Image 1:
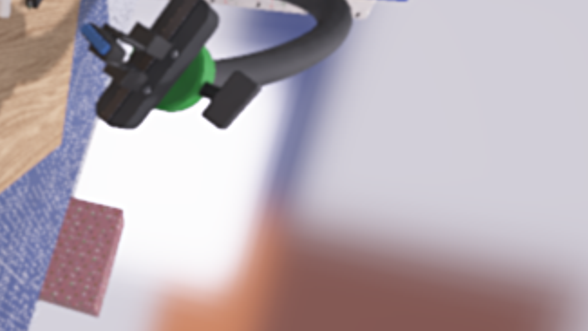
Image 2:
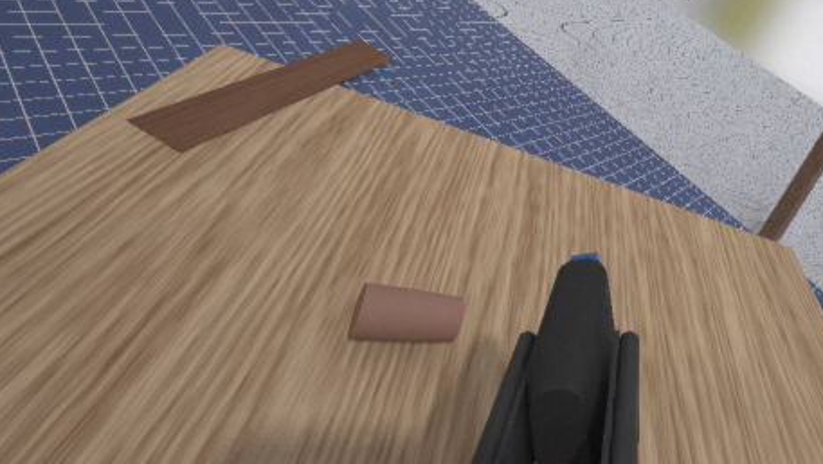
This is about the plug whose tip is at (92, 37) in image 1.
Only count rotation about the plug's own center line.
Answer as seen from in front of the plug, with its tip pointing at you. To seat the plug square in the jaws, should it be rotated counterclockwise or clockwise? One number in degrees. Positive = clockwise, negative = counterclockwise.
-7.8

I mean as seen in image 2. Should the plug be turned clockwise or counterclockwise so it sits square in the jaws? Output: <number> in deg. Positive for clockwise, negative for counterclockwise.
+7.8

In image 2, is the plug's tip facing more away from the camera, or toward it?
away

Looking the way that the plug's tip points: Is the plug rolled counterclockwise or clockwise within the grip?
counterclockwise

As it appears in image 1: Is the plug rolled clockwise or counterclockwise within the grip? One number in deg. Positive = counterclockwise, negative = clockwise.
-7.8
